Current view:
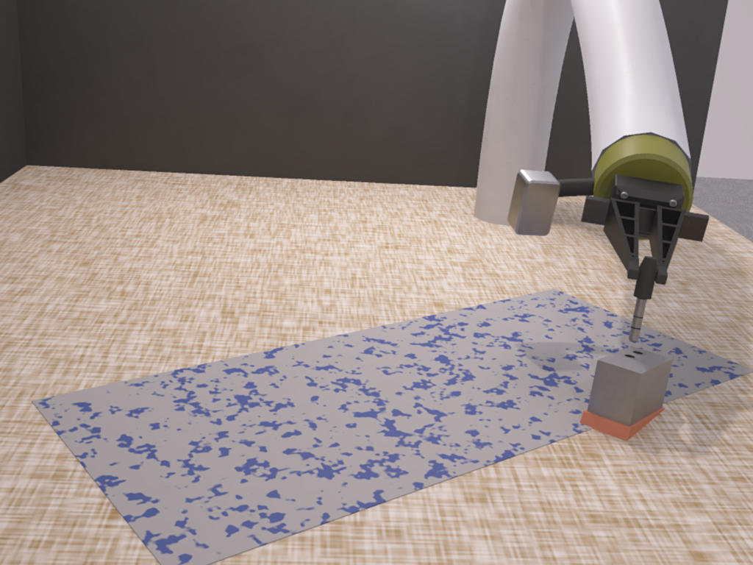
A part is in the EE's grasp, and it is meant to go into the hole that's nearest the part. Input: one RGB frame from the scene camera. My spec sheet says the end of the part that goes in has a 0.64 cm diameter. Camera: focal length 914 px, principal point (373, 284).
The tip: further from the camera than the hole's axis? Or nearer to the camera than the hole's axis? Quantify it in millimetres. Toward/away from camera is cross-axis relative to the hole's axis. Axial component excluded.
Unclear from this view: somewhere between 7.0 mm nearer and 4.0 mm further. I'd look again from closer, or from another side.
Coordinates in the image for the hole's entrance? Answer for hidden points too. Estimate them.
(629, 356)
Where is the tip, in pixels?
(633, 341)
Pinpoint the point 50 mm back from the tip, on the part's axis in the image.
(648, 267)
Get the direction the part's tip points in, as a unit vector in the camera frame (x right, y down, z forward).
[-0.14, 0.96, 0.23]
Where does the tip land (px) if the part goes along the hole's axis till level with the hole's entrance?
(629, 356)
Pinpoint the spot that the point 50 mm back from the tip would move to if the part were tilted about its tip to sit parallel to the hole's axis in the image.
(648, 267)
